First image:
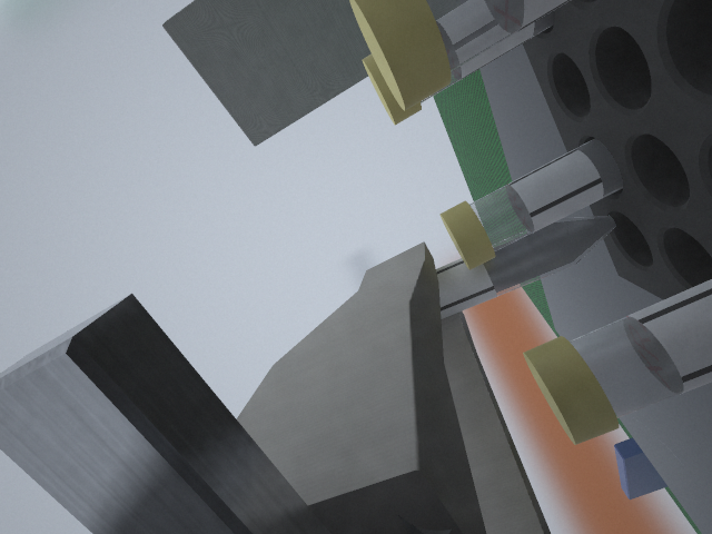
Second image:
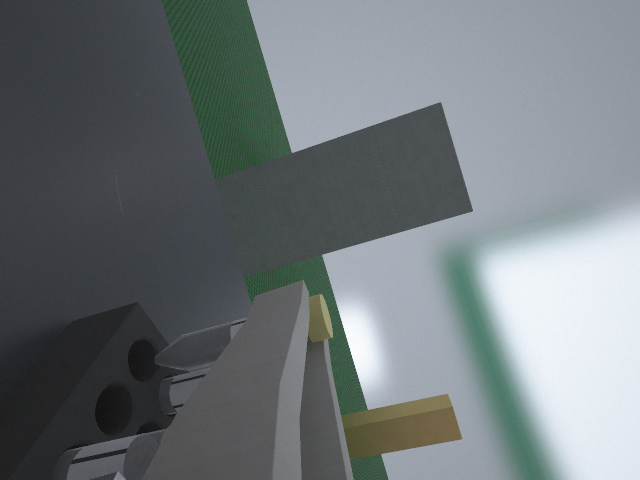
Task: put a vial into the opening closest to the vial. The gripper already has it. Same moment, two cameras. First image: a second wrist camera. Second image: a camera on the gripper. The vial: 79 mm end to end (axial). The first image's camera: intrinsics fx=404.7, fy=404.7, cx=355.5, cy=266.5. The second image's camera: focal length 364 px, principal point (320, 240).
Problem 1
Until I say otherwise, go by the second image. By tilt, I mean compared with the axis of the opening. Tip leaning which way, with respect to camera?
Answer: Toward the camera.
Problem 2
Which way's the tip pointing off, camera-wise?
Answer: Toward the camera.
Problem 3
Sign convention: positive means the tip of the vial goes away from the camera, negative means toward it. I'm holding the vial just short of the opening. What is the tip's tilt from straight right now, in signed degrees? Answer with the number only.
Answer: -4
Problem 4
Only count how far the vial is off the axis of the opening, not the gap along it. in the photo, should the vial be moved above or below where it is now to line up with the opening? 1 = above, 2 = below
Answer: 1
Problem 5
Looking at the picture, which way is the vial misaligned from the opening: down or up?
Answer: Down
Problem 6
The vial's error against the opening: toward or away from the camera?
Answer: Away
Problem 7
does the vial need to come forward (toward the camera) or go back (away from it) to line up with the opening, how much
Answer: forward, 7.2 mm
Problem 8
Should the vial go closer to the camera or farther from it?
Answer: Closer
